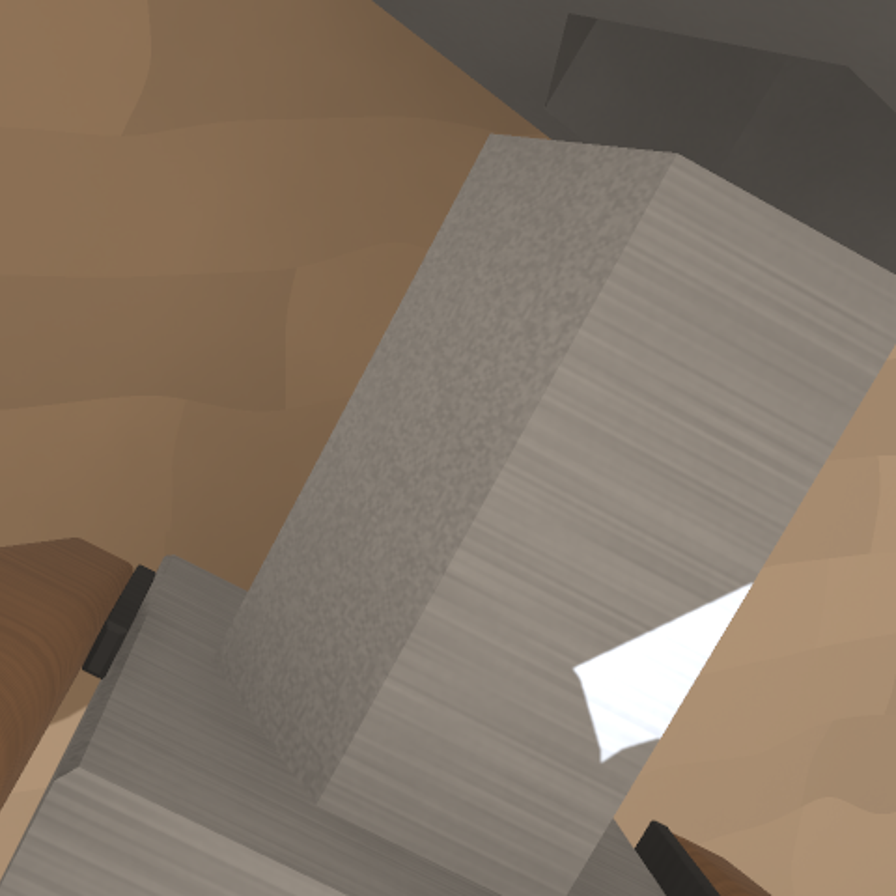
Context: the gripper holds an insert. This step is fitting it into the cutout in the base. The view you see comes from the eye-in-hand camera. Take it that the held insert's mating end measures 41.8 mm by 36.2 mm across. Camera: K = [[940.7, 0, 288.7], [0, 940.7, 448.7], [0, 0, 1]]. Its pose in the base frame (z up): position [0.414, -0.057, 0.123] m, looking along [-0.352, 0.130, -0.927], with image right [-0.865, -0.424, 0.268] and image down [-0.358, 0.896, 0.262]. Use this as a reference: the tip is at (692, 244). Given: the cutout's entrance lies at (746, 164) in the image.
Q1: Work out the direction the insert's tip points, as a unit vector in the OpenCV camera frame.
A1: [0.46, -0.88, -0.11]

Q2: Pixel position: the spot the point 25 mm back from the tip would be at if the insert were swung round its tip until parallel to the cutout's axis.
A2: (545, 482)

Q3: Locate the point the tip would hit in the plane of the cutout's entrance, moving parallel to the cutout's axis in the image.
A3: (738, 169)

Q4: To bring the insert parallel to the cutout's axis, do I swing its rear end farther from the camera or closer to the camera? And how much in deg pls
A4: 1 degree closer

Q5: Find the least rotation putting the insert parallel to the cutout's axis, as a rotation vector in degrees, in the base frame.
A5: [0, 0, -3]

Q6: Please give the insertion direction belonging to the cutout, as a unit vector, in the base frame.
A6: [-0.09, -1.00, 0.00]

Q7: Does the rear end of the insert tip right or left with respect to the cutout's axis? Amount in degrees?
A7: 2 degrees right

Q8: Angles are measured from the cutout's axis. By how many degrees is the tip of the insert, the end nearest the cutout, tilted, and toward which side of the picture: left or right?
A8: 2° to the left

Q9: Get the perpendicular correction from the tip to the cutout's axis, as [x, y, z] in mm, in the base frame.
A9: [0.9, -0.1, 1.8]

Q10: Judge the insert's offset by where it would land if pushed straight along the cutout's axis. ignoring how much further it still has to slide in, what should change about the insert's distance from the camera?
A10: make it closer

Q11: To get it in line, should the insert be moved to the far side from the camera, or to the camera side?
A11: To the camera side, 2.0 mm.

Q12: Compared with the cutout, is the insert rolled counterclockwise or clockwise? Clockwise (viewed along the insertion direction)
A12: Counterclockwise

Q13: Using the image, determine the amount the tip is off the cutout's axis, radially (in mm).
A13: 2.0
